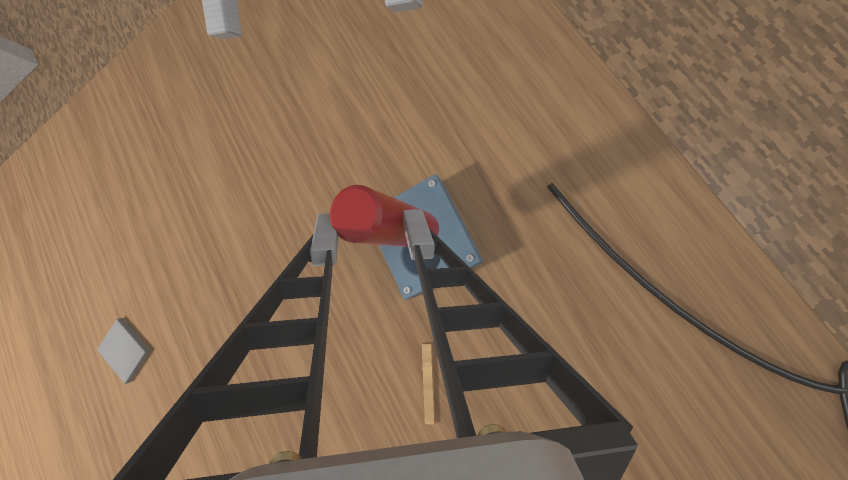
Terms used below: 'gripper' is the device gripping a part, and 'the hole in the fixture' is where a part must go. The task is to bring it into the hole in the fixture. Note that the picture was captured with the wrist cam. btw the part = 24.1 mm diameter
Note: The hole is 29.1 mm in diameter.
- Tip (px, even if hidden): [422, 229]
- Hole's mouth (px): [421, 255]
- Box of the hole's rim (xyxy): [402, 235, 440, 275]
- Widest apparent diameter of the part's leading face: 31 px
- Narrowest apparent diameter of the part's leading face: 29 px
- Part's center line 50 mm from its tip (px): [394, 222]
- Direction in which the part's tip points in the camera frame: [0.29, 0.06, 0.96]
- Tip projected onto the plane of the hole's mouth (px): [432, 233]
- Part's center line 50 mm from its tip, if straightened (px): [396, 219]
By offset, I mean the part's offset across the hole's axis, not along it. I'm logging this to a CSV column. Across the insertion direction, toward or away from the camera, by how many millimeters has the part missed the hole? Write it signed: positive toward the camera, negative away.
4.5
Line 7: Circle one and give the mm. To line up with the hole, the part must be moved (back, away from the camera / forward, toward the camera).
Back, away from the camera, 4.5 mm
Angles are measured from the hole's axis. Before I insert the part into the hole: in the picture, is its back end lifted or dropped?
Dropped
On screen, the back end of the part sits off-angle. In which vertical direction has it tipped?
Down
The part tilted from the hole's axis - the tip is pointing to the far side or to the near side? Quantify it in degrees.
0°
